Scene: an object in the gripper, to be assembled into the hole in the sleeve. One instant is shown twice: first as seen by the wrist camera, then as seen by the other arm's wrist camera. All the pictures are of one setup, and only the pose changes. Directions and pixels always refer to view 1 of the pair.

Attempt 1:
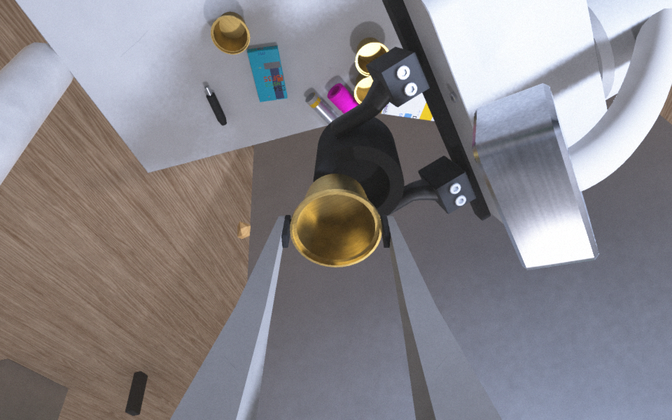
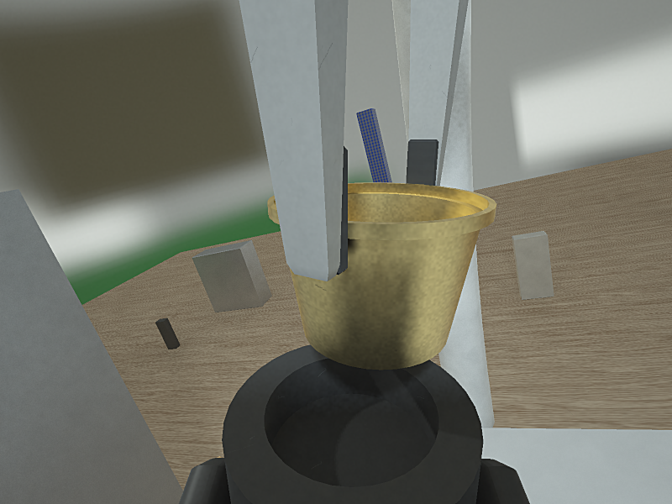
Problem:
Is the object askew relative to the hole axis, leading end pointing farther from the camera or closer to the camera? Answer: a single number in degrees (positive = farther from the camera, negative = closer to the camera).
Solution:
1.4

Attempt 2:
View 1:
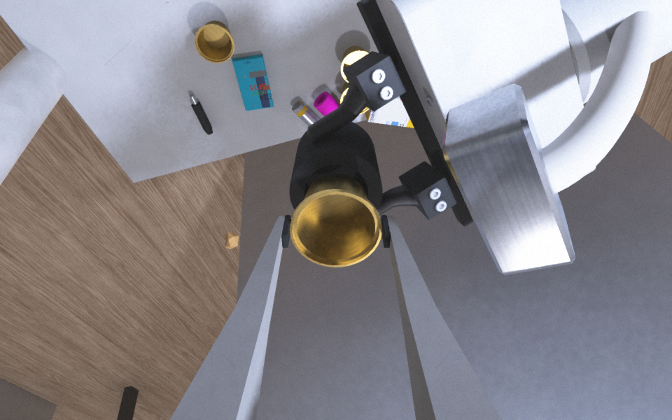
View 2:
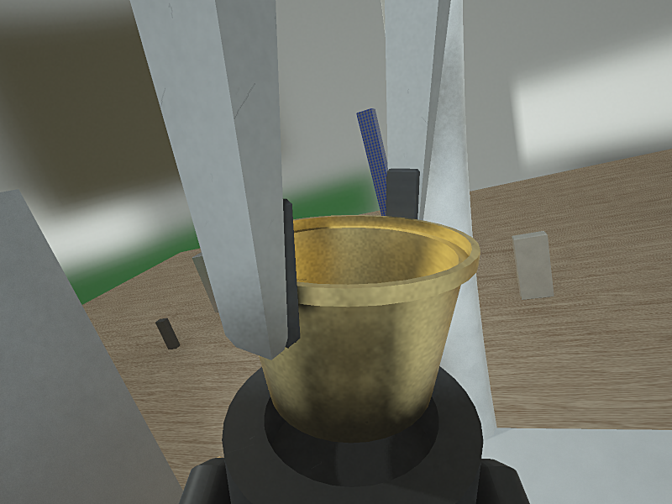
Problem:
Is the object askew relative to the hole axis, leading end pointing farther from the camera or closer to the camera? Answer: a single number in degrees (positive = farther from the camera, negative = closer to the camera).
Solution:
0.0
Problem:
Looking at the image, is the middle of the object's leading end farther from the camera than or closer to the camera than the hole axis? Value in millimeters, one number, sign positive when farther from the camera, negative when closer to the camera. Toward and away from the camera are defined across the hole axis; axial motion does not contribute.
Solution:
0.0

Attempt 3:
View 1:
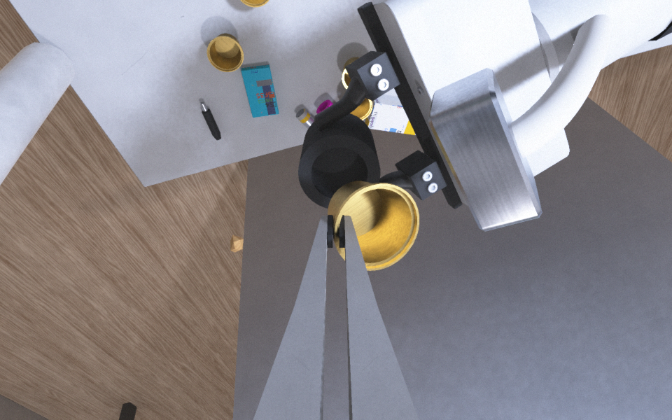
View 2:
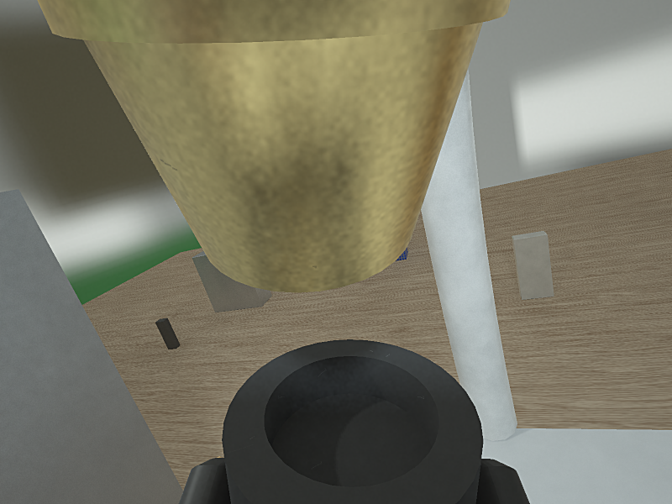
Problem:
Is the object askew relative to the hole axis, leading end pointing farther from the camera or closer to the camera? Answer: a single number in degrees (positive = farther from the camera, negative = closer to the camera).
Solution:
9.7
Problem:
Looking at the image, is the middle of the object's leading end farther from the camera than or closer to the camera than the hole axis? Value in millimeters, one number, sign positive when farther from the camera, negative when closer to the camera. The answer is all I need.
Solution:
2.3
